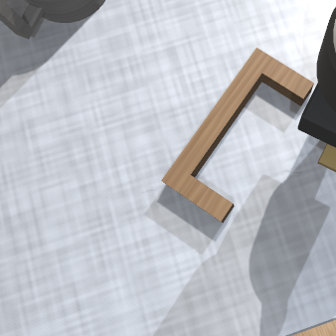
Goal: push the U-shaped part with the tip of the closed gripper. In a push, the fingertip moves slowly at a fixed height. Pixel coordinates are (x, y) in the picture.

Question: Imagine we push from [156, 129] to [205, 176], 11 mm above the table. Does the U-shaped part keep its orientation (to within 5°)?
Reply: No
